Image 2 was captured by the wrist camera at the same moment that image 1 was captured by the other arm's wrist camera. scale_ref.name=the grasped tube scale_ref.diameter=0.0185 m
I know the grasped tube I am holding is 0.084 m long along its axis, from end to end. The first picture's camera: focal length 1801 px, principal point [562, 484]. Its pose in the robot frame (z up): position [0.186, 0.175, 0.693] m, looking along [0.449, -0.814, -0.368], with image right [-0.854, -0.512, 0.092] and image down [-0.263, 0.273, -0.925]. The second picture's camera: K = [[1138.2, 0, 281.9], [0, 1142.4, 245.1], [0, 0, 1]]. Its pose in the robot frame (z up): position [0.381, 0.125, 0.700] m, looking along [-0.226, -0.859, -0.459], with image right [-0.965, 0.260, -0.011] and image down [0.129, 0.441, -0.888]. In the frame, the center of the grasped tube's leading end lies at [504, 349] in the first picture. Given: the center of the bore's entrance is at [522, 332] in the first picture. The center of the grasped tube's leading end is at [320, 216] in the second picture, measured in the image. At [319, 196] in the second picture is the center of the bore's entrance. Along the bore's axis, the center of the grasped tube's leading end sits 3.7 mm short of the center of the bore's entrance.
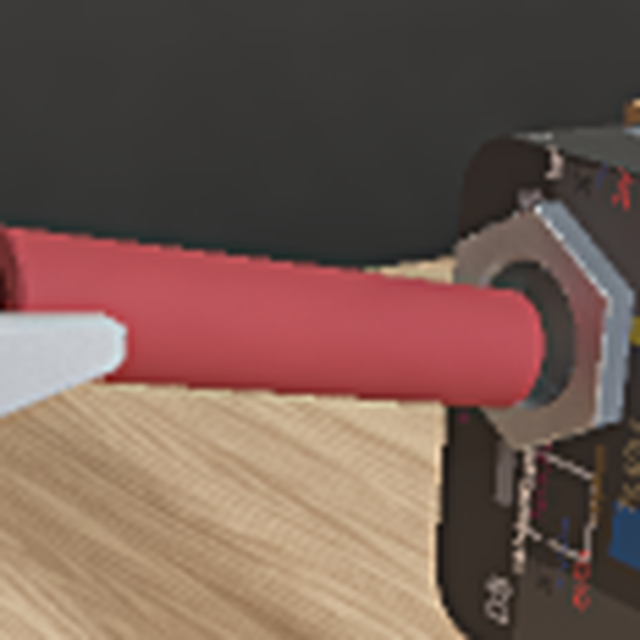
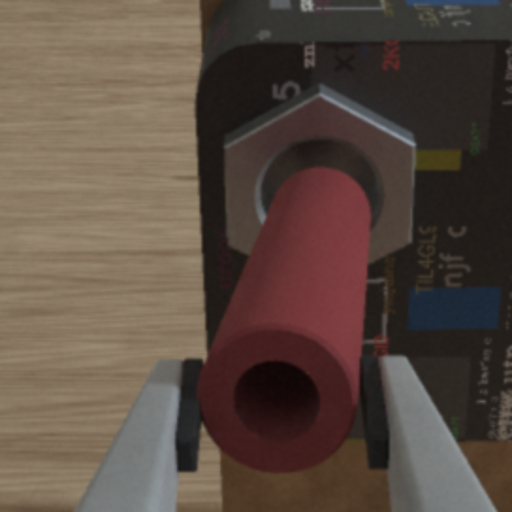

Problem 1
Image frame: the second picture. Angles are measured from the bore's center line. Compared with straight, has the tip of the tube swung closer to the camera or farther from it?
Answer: farther
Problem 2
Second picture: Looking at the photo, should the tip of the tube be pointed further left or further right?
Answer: It should be pointed further left.
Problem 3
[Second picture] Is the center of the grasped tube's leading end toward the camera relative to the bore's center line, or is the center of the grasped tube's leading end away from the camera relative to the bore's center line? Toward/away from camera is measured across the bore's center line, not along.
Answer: away
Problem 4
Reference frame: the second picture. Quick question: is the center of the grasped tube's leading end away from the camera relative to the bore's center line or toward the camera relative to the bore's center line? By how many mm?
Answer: 2 mm away
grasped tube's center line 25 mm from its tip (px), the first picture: [374, 337]
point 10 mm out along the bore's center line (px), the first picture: [475, 341]
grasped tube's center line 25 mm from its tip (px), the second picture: [311, 254]
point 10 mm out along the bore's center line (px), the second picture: [321, 220]
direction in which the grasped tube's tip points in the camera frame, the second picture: [0.09, -0.27, 0.96]
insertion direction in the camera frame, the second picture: [-0.01, -0.46, 0.89]
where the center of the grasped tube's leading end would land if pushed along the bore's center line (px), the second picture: [319, 207]
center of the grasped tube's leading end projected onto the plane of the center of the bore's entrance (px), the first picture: [521, 346]
